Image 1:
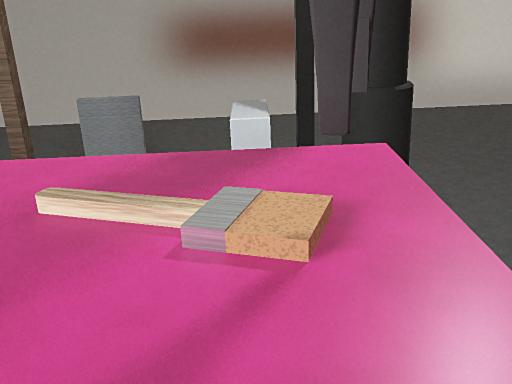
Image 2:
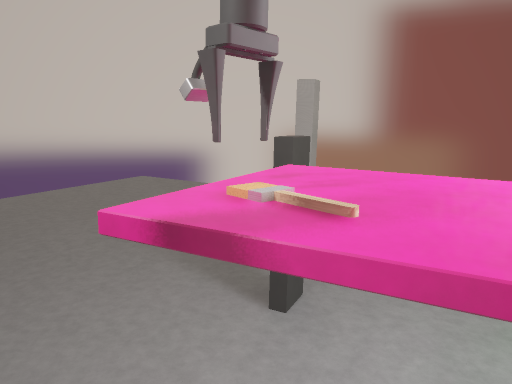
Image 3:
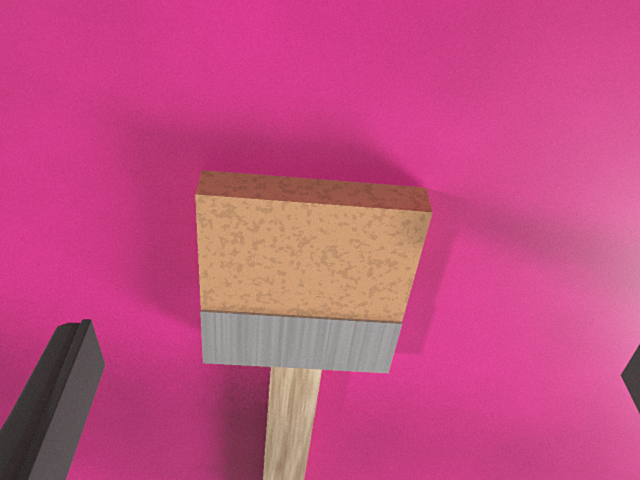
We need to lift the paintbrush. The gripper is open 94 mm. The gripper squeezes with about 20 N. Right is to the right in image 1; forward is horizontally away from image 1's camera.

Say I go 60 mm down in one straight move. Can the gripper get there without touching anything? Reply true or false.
true
